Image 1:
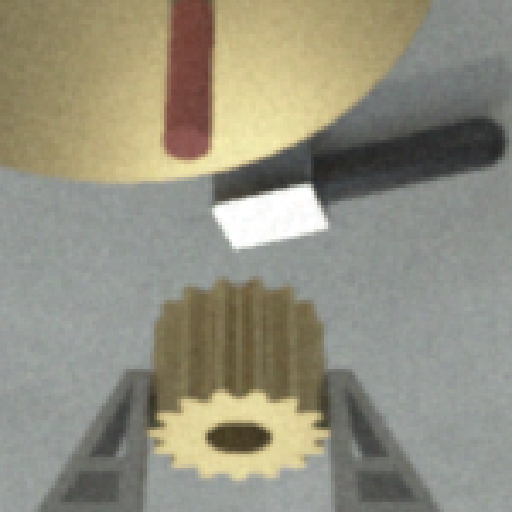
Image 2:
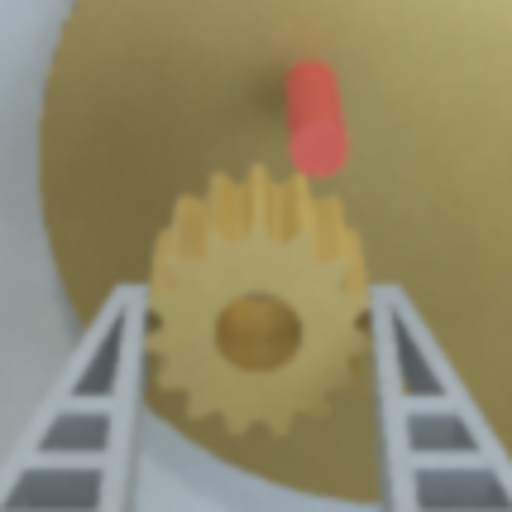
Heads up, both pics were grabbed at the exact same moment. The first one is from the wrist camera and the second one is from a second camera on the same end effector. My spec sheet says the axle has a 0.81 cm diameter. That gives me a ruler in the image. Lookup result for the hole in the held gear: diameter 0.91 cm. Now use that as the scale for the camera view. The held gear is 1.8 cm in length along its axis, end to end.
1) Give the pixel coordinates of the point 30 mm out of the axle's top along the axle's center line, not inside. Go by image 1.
(181, 295)
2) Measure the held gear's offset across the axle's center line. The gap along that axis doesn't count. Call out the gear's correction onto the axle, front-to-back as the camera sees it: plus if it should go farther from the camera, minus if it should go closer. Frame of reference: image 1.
+1.6 mm
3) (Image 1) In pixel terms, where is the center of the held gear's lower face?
(238, 326)
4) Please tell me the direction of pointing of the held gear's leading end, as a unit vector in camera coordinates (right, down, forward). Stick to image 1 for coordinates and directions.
[0.00, -0.77, 0.64]
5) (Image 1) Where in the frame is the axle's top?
(187, 144)
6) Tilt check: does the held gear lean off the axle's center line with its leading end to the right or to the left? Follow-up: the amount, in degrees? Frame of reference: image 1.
0.0°
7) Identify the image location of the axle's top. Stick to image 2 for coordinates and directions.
(318, 149)
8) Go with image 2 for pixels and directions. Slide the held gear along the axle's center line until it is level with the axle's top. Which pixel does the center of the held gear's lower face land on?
(258, 158)
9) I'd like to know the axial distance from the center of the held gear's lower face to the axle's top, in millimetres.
36.5
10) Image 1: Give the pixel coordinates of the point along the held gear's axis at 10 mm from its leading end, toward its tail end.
(238, 387)
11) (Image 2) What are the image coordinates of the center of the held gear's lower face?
(258, 264)
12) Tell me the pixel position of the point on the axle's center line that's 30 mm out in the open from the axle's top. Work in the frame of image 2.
(328, 232)
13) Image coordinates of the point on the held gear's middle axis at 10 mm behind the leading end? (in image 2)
(258, 301)
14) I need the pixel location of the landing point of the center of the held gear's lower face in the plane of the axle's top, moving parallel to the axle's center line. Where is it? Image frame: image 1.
(238, 139)
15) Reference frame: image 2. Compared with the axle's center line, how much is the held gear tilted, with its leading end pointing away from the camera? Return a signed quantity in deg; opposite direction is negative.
0.0
